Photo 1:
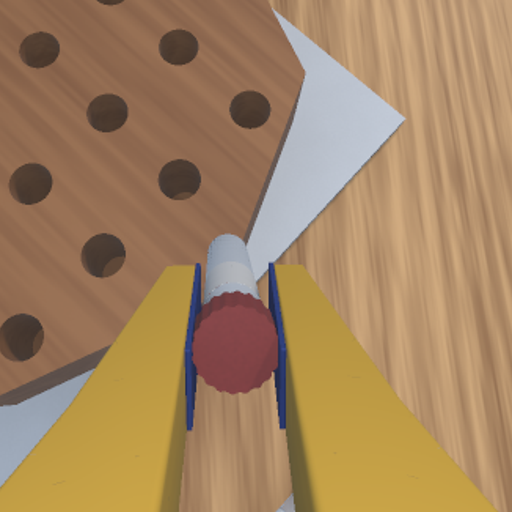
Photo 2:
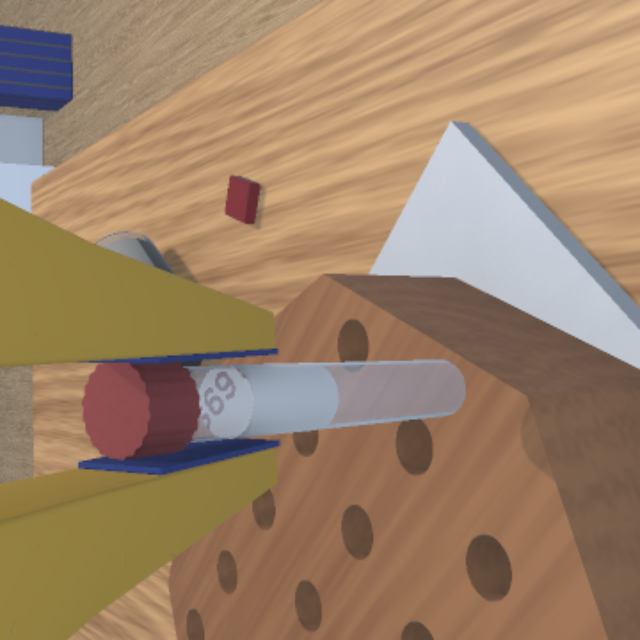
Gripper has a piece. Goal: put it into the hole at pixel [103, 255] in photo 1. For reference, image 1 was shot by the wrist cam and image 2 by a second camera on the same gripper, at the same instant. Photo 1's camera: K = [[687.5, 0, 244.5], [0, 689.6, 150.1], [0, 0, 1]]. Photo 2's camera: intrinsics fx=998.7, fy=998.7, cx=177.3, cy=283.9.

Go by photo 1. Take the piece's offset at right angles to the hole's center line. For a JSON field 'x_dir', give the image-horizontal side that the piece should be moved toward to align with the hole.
left
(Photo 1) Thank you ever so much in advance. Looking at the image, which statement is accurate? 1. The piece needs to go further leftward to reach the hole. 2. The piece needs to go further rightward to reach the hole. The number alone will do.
1
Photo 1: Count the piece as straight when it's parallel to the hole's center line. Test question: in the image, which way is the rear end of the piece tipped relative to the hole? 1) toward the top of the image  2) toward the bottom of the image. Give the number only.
2
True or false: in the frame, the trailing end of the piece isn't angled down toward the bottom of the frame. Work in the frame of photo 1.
False
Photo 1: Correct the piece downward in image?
No
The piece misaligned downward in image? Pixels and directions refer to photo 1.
Yes
